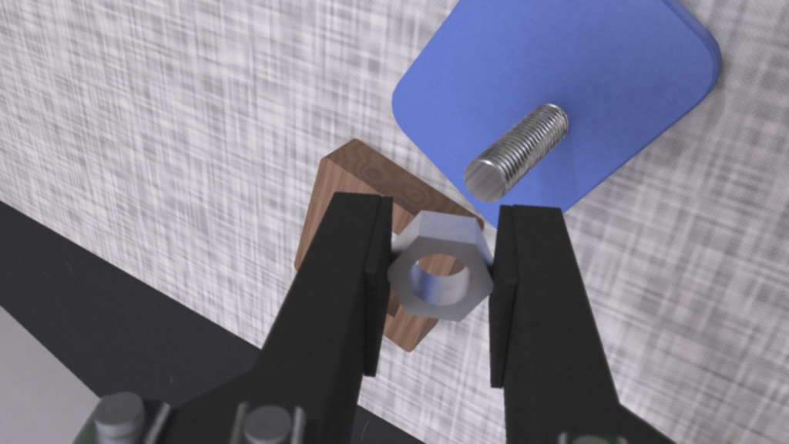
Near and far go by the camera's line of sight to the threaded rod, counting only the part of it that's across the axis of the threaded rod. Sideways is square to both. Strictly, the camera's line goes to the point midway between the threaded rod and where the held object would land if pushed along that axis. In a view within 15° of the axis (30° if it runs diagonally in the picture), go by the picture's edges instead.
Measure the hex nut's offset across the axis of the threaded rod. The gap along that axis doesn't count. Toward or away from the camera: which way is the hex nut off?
Toward the camera
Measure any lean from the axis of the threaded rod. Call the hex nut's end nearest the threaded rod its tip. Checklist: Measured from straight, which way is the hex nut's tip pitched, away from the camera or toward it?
The tip is pitched 18° away from the camera.
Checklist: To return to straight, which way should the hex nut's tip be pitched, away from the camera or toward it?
The tip should be pitched 18° toward the camera.
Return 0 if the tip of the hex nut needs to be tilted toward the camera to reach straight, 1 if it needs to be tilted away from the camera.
0
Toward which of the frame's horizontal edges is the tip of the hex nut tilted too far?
Toward the top edge
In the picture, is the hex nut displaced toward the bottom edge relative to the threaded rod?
Yes
